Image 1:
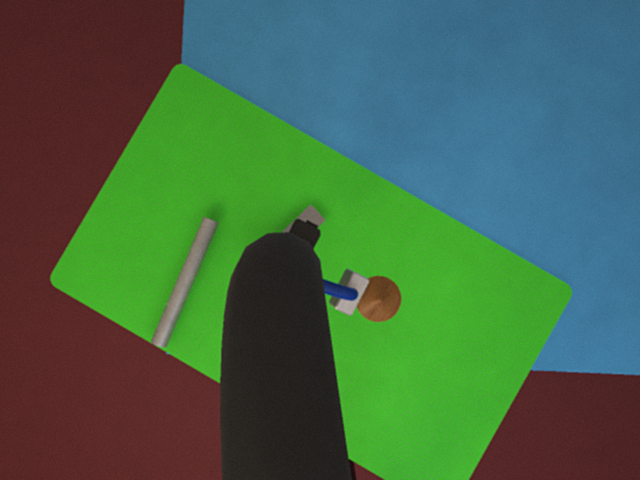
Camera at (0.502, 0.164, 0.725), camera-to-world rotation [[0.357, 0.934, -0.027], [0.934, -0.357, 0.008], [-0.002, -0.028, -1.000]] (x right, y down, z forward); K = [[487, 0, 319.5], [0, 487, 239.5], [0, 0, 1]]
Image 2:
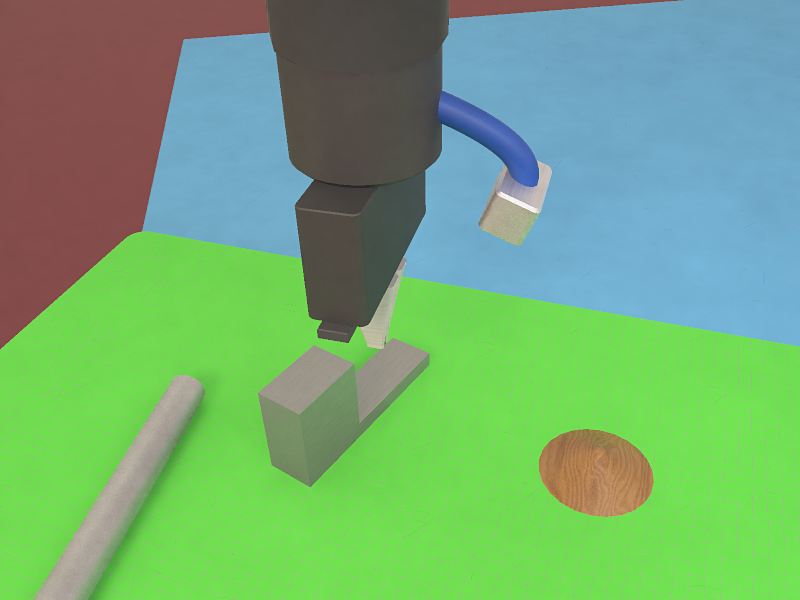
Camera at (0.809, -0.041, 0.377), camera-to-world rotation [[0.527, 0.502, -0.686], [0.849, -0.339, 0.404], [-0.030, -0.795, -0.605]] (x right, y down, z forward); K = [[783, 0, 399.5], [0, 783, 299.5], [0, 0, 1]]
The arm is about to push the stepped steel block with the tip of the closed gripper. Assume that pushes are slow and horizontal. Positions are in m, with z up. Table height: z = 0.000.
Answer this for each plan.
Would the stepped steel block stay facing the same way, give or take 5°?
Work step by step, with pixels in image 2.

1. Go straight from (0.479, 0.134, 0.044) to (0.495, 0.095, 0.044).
Center of mass: (328, 407)
Path: (376, 363) to (333, 402)
Looking along the push, its line passes 0.013 m left of the center of mass.
Pushing on the left turns it clockwise.
Answer: No
